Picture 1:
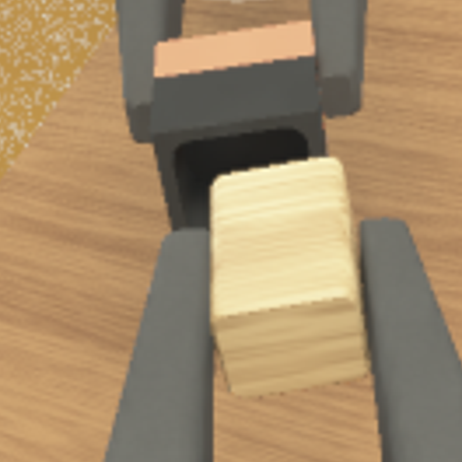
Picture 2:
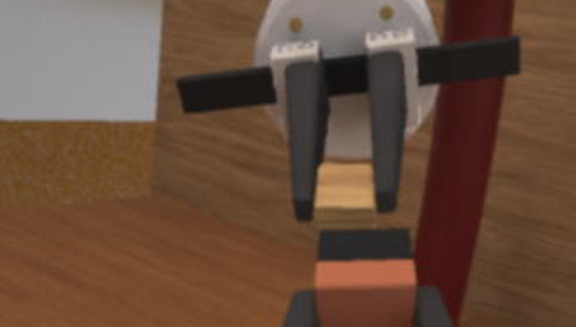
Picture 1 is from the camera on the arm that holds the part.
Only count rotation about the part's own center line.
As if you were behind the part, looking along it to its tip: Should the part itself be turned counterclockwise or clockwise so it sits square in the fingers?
Clockwise

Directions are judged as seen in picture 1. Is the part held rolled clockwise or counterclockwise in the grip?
Counterclockwise

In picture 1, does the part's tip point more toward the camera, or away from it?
Away

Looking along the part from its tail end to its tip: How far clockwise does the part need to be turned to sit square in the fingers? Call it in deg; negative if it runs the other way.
8
